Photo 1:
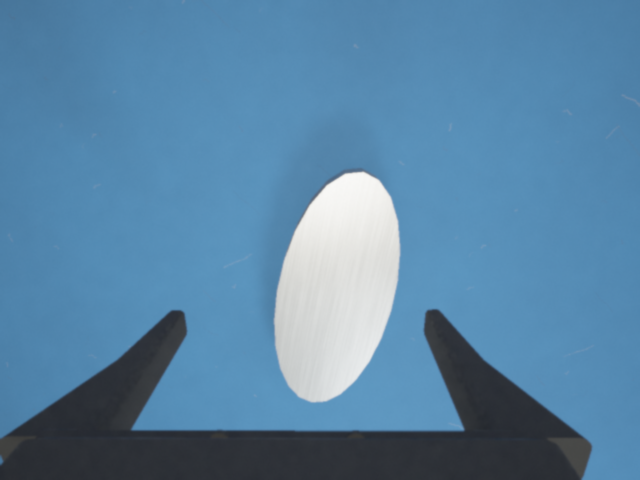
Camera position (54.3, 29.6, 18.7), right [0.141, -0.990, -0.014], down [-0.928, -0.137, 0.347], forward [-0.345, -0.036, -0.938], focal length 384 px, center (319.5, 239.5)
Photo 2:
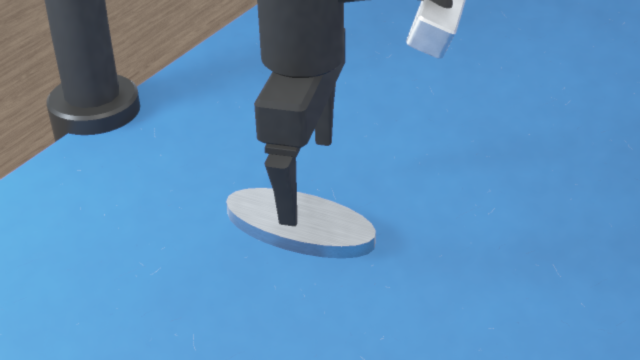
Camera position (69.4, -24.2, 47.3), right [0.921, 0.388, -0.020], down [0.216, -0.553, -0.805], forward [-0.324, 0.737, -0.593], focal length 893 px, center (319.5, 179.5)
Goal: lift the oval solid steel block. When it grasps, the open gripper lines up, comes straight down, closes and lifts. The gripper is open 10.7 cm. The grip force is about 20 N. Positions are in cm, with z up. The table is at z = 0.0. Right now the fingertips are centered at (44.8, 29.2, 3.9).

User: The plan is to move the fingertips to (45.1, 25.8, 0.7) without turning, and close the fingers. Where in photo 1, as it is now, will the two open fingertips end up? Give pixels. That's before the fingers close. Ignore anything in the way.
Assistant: (269, 293) and (473, 292)

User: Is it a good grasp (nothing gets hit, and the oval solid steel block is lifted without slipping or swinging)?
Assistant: Yes.

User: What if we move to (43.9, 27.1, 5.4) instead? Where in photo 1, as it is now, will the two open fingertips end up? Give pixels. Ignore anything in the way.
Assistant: (221, 367) and (475, 367)

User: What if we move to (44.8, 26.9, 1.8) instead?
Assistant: (245, 305) and (458, 304)
